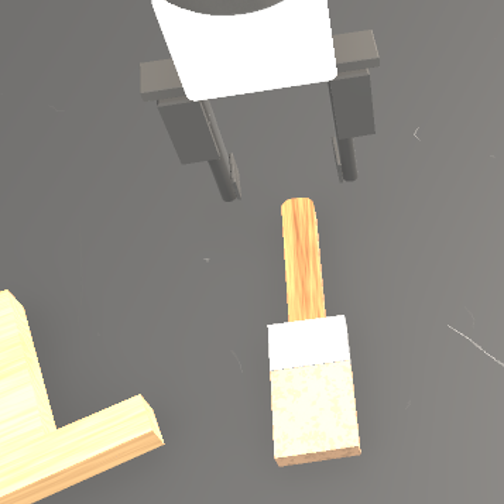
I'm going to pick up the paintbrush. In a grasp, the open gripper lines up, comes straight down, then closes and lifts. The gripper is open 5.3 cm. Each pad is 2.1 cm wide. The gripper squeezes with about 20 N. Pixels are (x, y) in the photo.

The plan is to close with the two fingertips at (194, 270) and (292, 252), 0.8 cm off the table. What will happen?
A finger hits the paintbrush on the way in.
